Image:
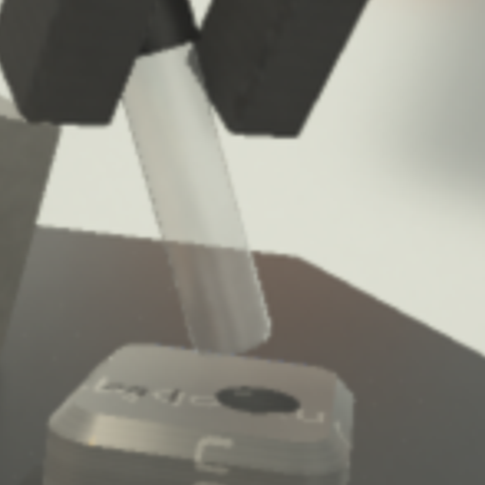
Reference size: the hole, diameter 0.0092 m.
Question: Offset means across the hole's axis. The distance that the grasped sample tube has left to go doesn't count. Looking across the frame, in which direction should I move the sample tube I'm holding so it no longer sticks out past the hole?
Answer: To the right.

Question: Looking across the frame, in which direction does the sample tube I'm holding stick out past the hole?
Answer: To the left.

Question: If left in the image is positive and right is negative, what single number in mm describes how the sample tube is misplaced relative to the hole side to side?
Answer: +3.2 mm

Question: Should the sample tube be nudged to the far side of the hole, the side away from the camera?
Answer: Yes

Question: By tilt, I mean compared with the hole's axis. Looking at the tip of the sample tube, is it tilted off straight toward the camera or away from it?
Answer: Away

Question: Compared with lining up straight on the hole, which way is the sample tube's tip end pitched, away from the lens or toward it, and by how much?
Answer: Away from the lens, 4.7°

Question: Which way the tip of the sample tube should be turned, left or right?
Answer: It should be turned to the left.

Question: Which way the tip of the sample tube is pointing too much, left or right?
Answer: It points too much to the right.

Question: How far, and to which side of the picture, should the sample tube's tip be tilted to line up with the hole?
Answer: 20.8° to the left
